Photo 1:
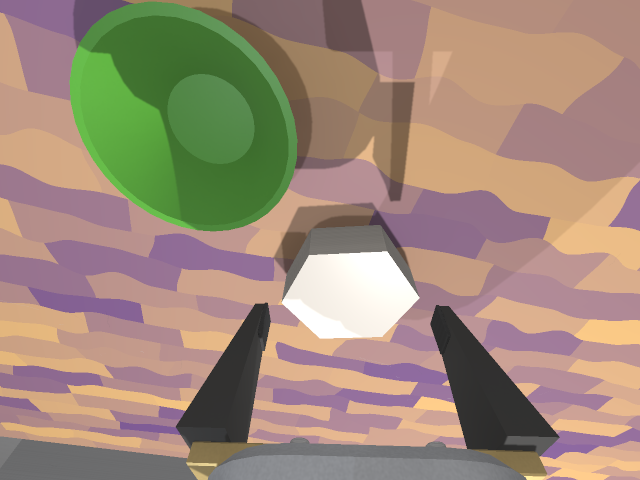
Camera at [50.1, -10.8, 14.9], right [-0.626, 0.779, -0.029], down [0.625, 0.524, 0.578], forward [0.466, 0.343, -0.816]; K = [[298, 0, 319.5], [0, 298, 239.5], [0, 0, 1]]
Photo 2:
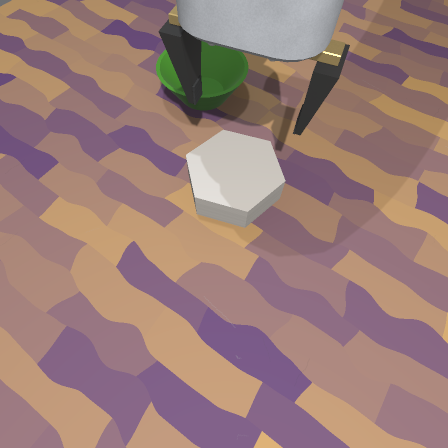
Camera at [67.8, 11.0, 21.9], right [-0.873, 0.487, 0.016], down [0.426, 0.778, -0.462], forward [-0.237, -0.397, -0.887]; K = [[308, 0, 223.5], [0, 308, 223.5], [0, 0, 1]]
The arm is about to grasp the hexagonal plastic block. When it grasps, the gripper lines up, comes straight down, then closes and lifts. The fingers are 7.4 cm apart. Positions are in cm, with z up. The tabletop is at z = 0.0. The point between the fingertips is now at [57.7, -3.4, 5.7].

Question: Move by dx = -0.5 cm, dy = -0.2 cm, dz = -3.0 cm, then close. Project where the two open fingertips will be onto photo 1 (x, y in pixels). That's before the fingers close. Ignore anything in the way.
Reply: [280, 262] and [421, 263]

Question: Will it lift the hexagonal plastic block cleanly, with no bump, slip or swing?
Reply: No

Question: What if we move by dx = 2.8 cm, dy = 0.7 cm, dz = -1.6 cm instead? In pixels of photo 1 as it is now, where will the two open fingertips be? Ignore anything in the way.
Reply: [257, 321] and [391, 323]
